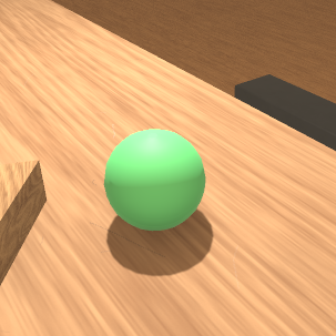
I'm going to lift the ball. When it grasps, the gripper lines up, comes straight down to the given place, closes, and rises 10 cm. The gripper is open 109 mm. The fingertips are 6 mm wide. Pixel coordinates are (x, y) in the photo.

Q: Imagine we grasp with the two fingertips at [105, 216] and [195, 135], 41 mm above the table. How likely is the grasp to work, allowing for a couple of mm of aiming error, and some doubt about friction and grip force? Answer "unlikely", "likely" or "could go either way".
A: likely
